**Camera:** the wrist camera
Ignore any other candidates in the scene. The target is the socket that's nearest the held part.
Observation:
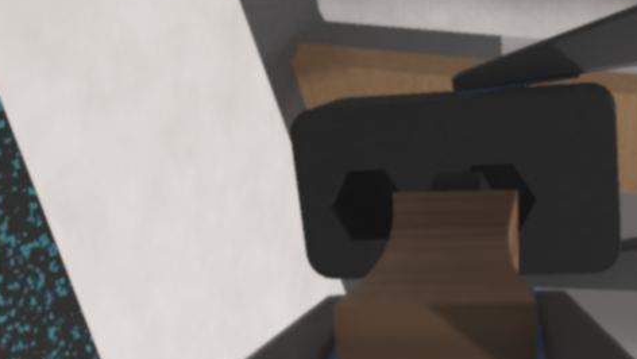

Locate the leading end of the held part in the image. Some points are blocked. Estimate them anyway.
[460, 207]

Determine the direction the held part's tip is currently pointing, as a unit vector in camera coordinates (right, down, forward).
[0.00, -0.23, 0.97]

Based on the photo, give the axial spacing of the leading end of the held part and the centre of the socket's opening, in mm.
26 mm

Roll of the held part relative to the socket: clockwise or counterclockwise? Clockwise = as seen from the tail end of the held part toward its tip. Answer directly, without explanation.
clockwise

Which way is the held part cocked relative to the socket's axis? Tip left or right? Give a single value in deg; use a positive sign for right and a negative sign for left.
-9.1

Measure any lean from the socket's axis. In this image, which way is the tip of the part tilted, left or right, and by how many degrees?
Left, 9.1 degrees

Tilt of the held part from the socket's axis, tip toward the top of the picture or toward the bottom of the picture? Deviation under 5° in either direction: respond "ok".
ok

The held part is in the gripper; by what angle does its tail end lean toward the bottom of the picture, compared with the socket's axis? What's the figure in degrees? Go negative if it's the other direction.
-0.8

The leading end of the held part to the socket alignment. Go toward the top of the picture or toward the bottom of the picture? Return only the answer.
down
